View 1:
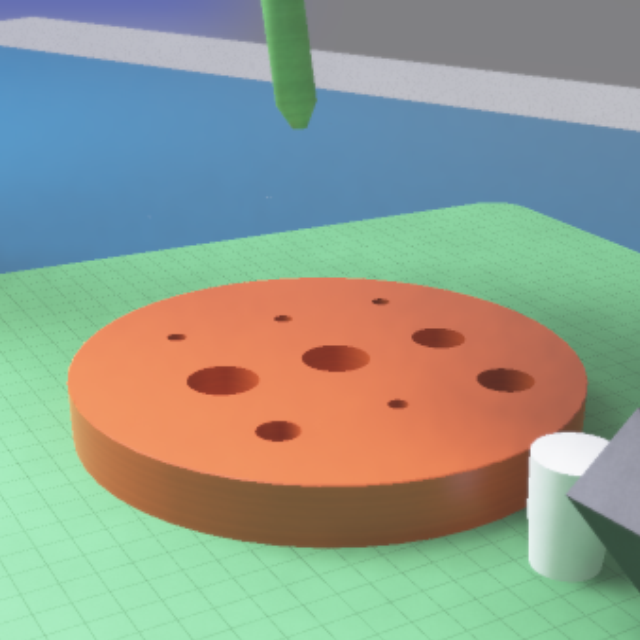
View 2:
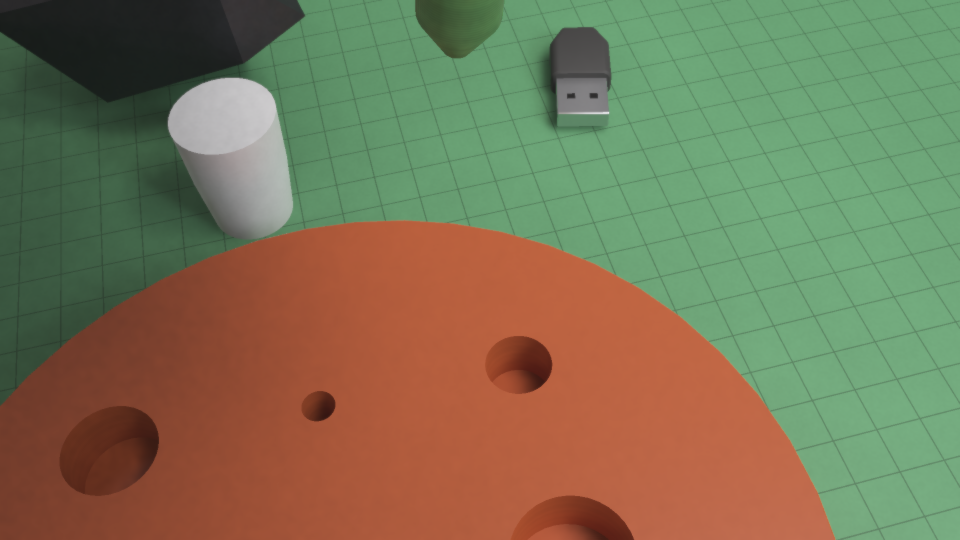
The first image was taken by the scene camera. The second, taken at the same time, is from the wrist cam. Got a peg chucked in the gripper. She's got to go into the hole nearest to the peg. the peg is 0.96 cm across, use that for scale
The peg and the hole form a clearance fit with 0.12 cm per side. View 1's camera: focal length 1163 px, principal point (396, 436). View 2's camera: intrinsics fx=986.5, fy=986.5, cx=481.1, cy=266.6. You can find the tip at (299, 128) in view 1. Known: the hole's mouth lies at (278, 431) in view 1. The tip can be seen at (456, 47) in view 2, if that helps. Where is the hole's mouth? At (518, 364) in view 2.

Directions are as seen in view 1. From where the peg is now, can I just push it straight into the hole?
No. Tilt the peg's top 7 deg to the right and 5 deg toward the viewer, pivoting on its tip. Shift the peg 6 mm to the left and 5 mm toward the viewer. Then guide it straight in.

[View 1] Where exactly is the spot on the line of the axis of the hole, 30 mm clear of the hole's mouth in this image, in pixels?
(276, 322)

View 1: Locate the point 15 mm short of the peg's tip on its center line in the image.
(290, 61)

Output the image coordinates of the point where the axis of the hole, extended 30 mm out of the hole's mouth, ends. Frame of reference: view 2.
(518, 264)

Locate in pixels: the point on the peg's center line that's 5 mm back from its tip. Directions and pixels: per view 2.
(458, 16)

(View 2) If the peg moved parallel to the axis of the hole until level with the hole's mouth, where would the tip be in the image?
(479, 380)

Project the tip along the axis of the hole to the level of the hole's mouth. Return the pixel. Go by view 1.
(301, 422)
